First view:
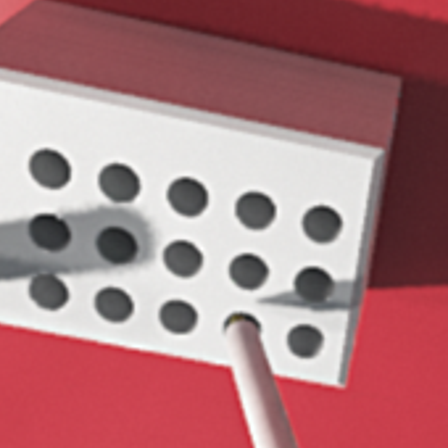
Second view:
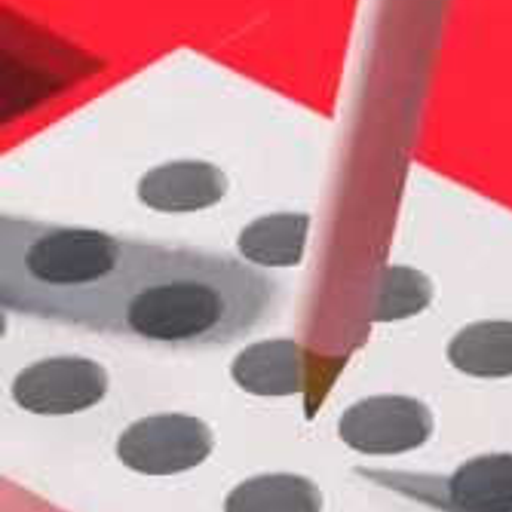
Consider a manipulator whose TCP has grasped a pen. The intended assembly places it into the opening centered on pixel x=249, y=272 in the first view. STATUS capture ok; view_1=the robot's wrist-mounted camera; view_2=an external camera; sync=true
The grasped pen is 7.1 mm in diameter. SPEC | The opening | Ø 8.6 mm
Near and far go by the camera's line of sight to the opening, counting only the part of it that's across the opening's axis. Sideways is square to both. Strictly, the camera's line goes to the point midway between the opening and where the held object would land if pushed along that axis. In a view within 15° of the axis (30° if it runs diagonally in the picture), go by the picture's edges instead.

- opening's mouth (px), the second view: [388, 423]
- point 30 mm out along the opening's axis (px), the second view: [351, 159]

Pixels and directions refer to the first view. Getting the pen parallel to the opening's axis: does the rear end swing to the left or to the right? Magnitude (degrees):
15 degrees left

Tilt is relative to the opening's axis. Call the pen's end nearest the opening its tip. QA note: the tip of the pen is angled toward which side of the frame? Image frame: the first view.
Left
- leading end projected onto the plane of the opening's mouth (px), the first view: [238, 302]
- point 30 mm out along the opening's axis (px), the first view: [223, 336]
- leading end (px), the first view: [234, 312]
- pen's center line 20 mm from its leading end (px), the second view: [343, 265]
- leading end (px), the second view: [308, 417]
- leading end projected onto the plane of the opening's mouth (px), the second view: [315, 459]

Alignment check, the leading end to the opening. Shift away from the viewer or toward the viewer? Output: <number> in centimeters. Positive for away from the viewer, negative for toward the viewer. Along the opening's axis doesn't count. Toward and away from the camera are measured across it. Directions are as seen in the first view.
-0.77

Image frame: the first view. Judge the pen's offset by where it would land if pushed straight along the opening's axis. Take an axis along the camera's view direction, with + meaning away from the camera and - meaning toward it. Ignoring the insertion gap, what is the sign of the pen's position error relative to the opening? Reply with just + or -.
+

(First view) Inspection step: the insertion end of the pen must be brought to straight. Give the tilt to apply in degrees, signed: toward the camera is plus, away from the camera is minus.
9°

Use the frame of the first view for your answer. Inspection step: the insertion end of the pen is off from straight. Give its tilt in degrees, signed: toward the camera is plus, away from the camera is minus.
-9°
